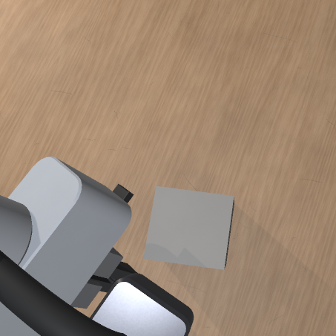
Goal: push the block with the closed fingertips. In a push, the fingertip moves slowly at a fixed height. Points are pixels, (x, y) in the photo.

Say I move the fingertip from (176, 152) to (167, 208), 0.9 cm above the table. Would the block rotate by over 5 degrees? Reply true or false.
true
